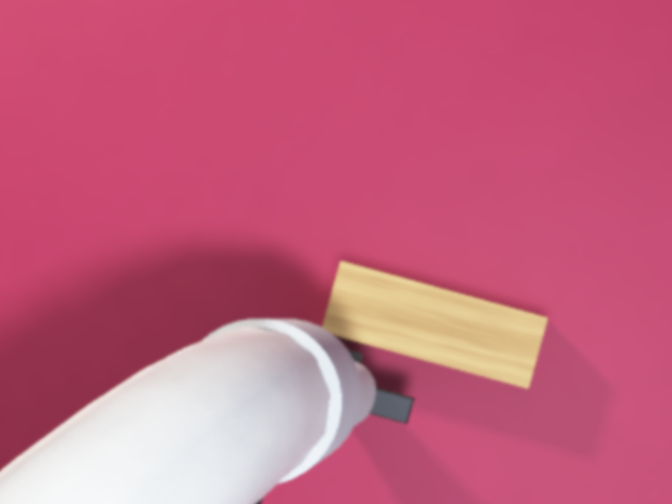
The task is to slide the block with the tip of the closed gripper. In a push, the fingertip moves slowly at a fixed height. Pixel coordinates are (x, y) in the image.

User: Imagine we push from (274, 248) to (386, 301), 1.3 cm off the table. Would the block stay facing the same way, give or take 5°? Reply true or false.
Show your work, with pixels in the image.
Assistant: In the image, it goes mostly right.
The center of mass is at (436, 324).
The push's line passes through the center of mass.
Pushing right, through the center of mass, slides it with almost no turn.
Answer: true
